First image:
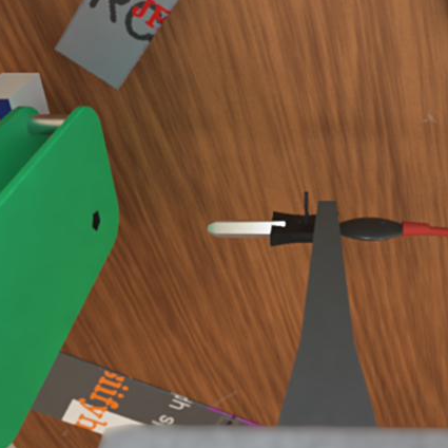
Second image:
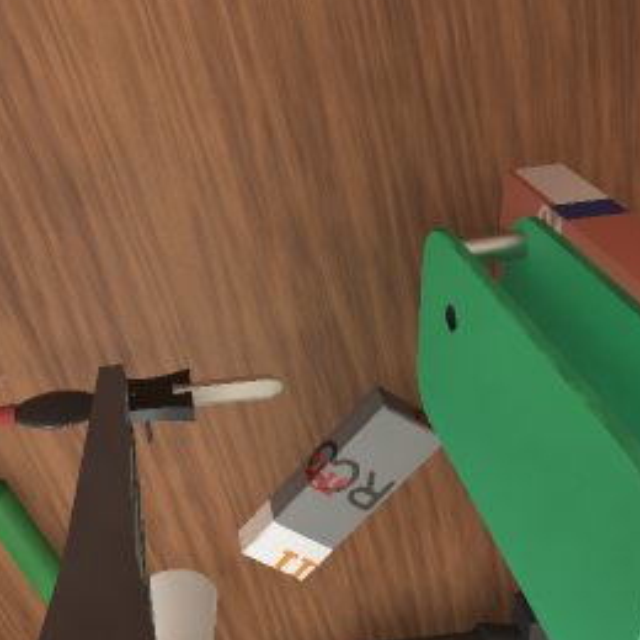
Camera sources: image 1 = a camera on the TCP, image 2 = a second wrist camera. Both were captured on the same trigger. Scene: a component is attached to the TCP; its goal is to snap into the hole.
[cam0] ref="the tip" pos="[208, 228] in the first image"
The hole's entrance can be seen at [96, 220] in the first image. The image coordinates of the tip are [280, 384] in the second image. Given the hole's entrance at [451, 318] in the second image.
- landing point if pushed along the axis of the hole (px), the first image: [80, 227]
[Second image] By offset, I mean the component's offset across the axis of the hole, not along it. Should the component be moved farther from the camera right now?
Yes
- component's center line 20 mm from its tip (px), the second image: [158, 398]
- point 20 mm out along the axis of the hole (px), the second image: [328, 332]
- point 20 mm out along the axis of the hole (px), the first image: [177, 221]
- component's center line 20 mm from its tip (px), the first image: [296, 228]
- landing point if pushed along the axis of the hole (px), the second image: [467, 364]
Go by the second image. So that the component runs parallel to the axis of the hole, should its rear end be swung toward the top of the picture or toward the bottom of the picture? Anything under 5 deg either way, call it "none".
none
